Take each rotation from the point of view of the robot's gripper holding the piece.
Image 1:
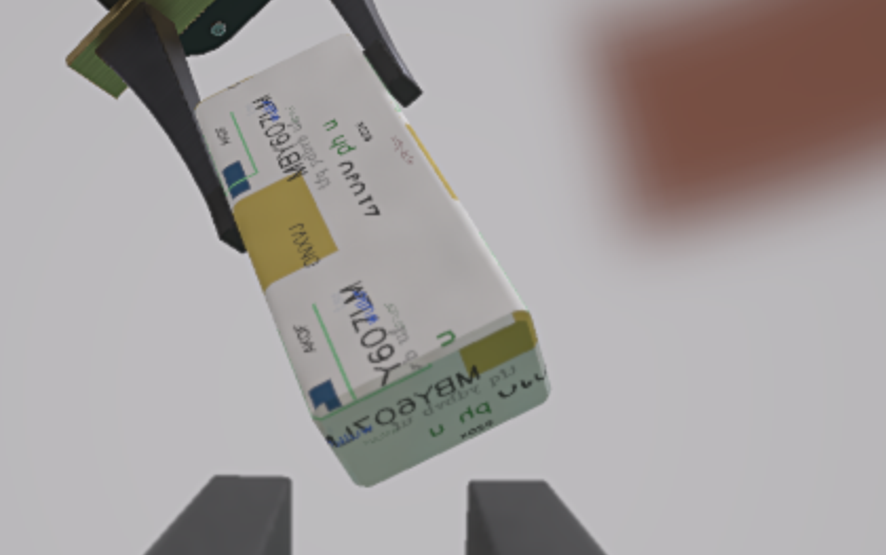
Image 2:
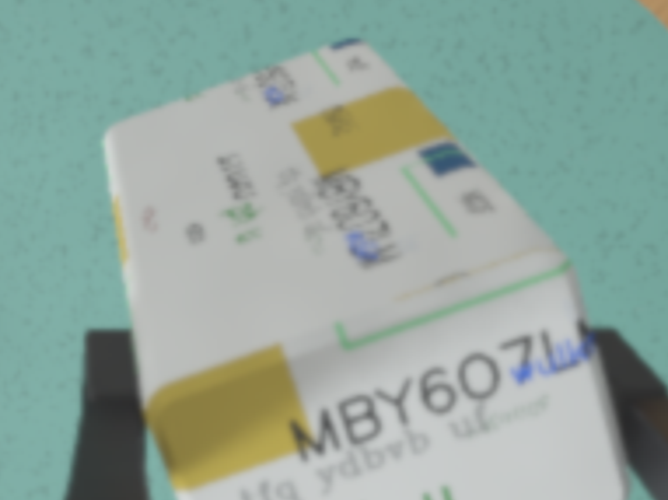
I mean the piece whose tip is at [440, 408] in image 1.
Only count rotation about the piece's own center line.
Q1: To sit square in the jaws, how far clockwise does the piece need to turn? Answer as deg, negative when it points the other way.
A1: 21

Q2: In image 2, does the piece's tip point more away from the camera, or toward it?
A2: away
